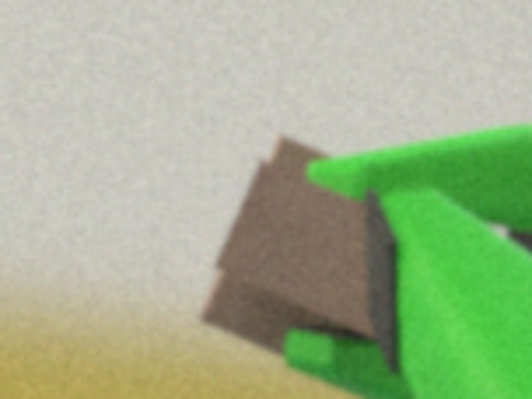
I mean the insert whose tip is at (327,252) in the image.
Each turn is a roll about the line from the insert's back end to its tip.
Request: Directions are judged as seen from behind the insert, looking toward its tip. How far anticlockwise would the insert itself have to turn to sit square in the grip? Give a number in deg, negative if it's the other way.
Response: -16

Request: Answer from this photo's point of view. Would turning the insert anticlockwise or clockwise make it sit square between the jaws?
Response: anticlockwise

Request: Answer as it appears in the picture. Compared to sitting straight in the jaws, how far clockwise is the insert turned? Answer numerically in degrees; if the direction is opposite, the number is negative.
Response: 16

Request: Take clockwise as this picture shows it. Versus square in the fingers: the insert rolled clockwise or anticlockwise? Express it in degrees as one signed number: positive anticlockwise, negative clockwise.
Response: -16
